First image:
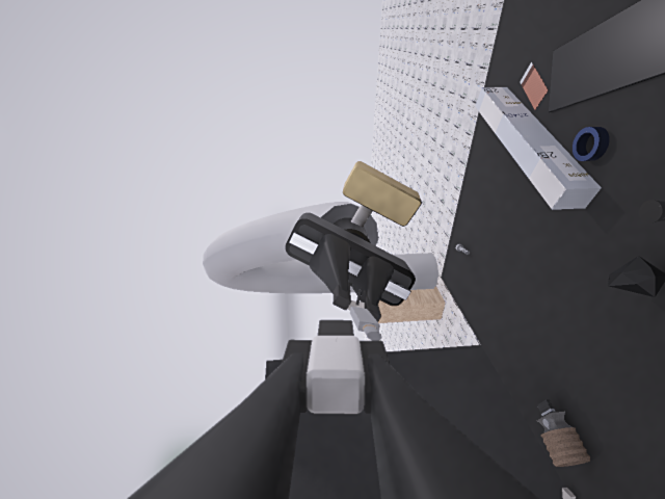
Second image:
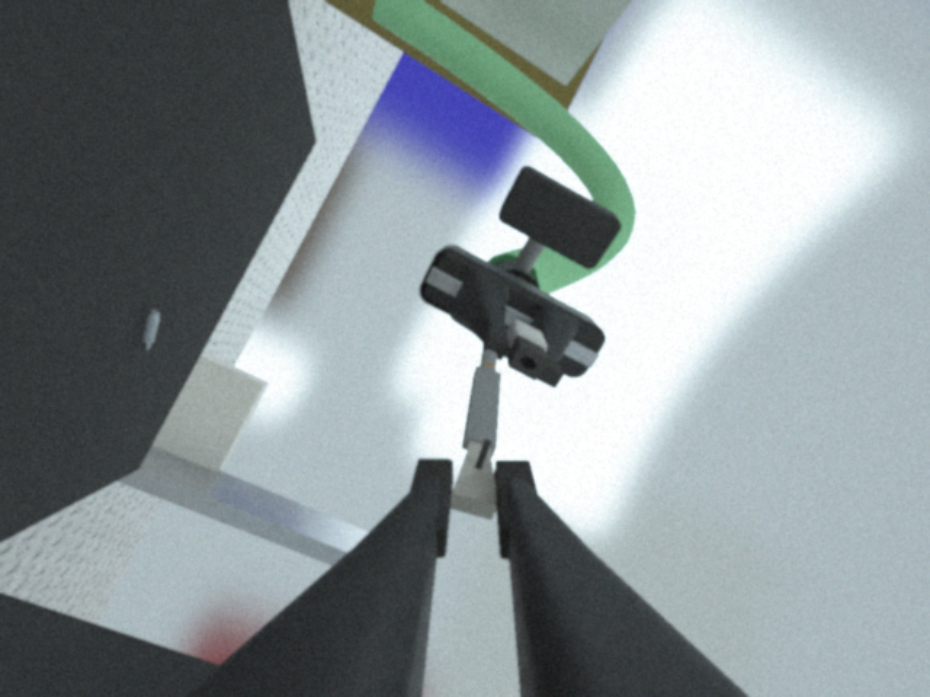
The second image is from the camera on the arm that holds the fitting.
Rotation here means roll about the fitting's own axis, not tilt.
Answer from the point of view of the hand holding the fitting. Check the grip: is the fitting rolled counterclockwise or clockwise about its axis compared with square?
clockwise
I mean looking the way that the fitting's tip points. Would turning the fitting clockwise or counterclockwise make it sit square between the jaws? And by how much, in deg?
15° counterclockwise
